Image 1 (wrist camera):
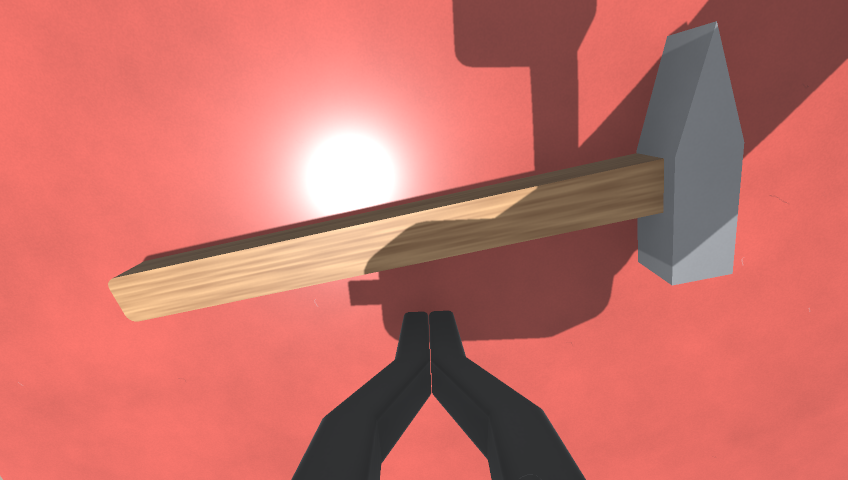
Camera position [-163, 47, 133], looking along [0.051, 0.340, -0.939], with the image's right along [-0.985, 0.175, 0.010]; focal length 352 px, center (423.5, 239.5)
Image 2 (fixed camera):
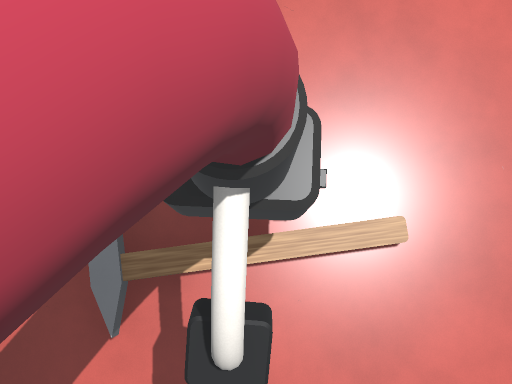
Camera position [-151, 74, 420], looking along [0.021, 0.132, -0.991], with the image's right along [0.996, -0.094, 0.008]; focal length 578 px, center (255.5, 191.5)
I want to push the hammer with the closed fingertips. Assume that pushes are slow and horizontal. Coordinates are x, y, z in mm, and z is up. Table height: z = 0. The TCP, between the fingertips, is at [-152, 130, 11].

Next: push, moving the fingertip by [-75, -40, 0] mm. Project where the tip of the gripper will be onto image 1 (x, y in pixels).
[617, 203]

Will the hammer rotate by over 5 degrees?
Yes
